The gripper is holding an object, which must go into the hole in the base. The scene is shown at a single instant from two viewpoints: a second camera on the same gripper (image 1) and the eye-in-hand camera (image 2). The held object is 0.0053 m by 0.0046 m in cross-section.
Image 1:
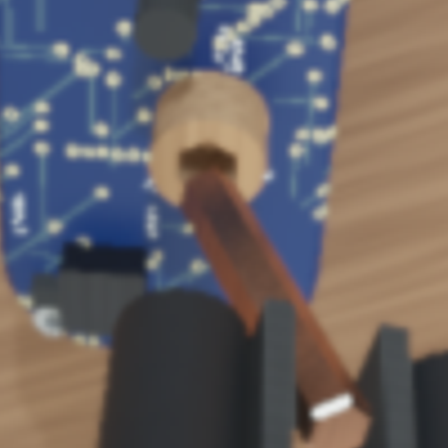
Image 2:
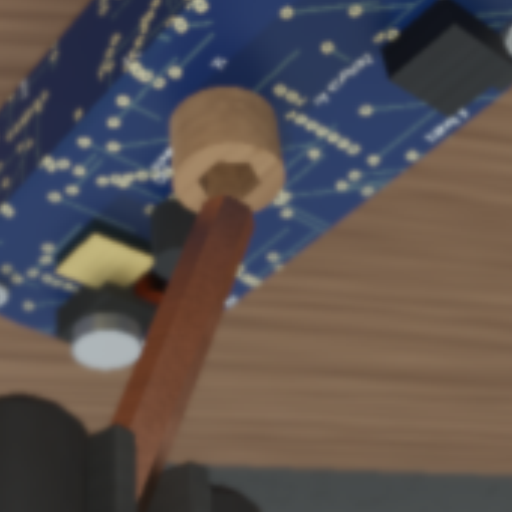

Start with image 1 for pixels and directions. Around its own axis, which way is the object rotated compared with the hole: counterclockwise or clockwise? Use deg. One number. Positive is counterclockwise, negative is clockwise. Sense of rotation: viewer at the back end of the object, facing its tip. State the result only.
-12
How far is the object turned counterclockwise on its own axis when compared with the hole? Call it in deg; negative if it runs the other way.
-12
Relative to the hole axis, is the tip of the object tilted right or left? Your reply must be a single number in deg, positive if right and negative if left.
-17
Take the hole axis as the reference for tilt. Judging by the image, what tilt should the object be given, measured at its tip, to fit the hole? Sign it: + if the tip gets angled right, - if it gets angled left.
17°
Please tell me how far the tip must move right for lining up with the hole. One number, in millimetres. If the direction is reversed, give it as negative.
-0.2
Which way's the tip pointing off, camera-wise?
Away from the camera.
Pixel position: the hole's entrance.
[207, 167]
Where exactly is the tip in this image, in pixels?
[206, 193]
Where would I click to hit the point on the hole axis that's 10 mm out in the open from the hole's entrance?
[200, 241]
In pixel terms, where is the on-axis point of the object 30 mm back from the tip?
[311, 381]
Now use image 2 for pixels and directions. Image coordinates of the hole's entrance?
[229, 181]
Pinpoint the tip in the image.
[230, 211]
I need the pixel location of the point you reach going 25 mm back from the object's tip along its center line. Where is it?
[140, 438]
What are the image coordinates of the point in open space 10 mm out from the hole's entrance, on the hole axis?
[238, 266]
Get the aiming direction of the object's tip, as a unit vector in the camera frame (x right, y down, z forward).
[0.34, -0.81, 0.49]
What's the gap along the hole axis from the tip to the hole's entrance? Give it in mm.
3.7 mm
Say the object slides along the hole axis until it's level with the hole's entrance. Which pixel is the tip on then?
[227, 181]
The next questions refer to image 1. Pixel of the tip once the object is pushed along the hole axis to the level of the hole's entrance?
[209, 166]
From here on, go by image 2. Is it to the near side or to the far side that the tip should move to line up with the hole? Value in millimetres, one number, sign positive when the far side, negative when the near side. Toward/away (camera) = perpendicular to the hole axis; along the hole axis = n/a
0.0
